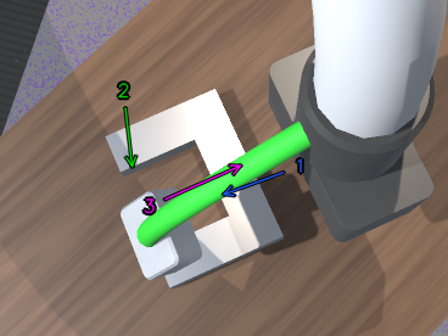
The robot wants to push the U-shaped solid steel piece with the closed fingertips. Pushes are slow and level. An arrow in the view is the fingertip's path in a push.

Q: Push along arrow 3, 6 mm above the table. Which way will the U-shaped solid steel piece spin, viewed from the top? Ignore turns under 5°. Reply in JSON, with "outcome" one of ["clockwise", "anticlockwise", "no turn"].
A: {"outcome": "no turn"}

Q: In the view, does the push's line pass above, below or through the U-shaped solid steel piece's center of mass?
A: Through it

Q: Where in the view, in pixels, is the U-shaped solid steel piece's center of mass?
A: (203, 183)

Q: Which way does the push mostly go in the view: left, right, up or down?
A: right

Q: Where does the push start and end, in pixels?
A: From (164, 199) to (240, 165)
